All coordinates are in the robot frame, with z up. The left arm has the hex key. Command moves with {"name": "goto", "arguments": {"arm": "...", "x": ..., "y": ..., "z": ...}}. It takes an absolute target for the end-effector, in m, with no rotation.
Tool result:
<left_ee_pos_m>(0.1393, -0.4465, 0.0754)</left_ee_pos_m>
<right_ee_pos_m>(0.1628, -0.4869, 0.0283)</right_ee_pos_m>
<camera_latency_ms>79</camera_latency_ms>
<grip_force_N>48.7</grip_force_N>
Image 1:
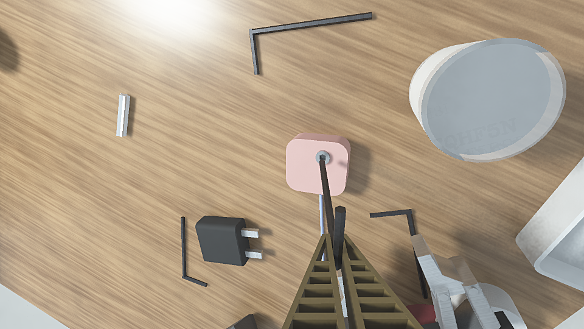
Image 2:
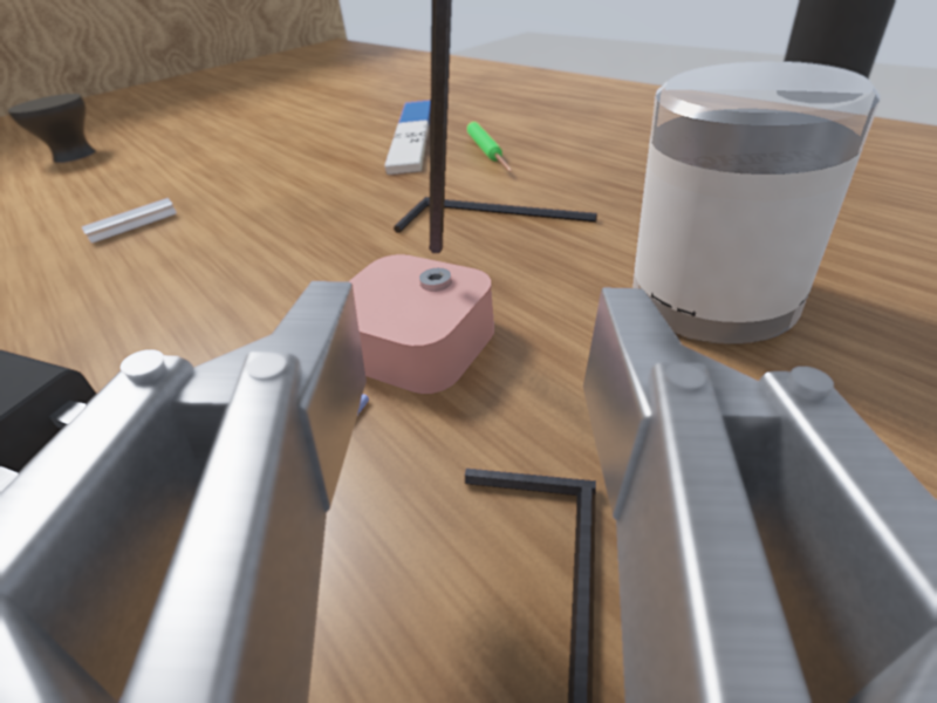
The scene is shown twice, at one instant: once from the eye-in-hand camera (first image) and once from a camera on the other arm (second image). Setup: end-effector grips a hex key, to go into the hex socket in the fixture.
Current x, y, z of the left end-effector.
(0.1393, -0.4465, 0.0754)
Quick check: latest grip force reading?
48.7 N
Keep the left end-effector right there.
{"name": "goto", "arguments": {"arm": "left", "x": 0.1393, "y": -0.4465, "z": 0.0754}}
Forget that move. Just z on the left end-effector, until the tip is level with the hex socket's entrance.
{"name": "goto", "arguments": {"arm": "left", "x": 0.1393, "y": -0.4465, "z": 0.0668}}
